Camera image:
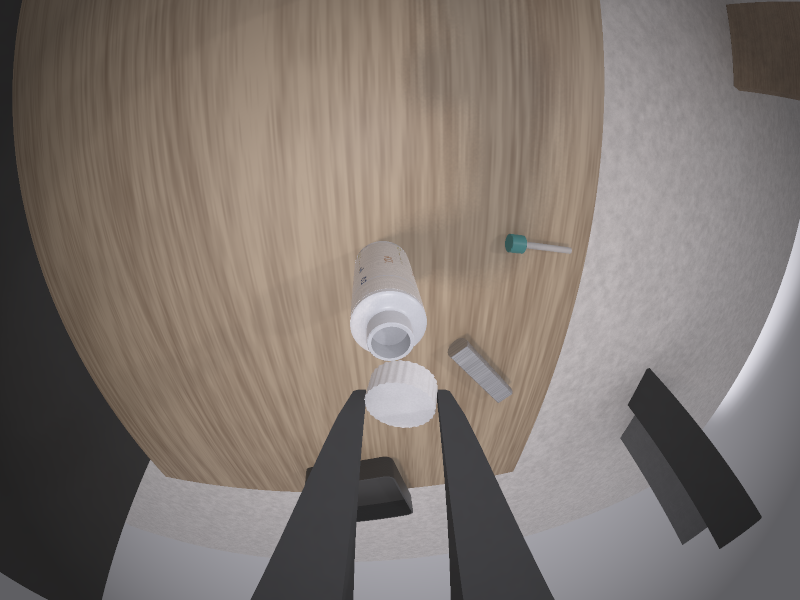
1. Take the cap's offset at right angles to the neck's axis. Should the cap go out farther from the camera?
No
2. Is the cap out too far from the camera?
Yes
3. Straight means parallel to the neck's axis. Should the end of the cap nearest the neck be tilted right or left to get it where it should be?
left
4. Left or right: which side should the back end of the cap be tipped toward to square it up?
Right
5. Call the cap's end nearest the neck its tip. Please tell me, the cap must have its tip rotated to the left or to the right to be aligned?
To the left.
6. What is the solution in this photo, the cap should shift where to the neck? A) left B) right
A
